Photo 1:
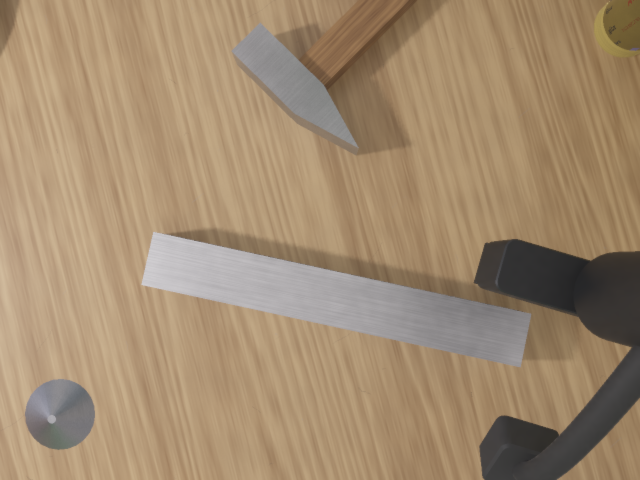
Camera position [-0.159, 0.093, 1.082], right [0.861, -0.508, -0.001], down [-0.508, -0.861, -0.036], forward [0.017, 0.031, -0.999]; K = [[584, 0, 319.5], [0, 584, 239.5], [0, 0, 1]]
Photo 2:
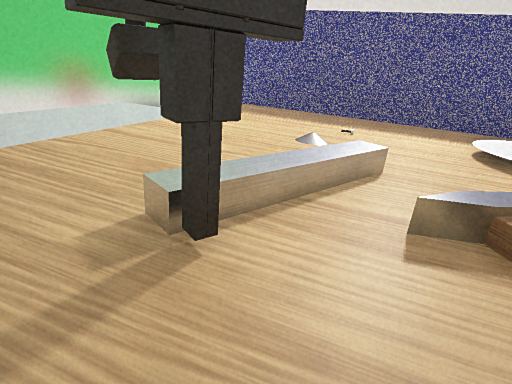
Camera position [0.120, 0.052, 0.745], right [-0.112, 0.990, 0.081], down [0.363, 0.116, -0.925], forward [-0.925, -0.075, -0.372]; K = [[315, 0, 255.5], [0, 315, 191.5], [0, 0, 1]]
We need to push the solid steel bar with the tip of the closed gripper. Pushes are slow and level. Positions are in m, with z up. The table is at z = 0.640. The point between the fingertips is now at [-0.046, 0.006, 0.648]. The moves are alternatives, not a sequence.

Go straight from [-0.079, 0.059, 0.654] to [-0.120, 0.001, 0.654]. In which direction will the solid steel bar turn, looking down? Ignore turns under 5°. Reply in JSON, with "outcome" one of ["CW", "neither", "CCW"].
{"outcome": "CW"}

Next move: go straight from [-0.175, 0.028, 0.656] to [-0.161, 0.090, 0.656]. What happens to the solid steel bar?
It slides along with almost no turn.

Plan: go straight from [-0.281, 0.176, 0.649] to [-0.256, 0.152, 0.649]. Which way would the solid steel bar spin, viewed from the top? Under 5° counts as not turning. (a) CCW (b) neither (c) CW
b

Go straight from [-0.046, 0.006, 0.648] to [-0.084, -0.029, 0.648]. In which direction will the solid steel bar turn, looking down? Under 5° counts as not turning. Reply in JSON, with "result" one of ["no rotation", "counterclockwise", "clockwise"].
{"result": "clockwise"}

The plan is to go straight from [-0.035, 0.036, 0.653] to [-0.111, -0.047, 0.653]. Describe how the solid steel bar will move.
It slides, and turns clockwise by about 25° (seen from above).

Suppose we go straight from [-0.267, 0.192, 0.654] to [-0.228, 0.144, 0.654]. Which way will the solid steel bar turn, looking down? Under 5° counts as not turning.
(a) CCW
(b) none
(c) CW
b

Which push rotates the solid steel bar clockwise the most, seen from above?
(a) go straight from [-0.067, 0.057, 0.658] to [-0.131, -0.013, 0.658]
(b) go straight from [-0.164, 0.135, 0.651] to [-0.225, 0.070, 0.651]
(a)
